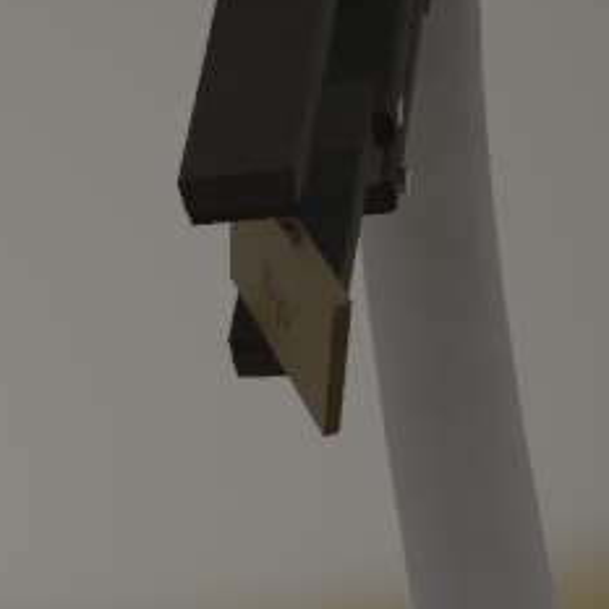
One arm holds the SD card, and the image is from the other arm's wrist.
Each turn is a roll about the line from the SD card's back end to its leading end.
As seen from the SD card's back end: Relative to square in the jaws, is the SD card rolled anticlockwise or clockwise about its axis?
Anticlockwise
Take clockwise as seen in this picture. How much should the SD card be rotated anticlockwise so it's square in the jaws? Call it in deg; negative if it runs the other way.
+10
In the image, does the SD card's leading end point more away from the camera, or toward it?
Toward
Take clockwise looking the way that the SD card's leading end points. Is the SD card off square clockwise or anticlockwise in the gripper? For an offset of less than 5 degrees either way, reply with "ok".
Anticlockwise
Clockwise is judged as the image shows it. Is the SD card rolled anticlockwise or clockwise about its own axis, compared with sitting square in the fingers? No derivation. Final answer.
Clockwise
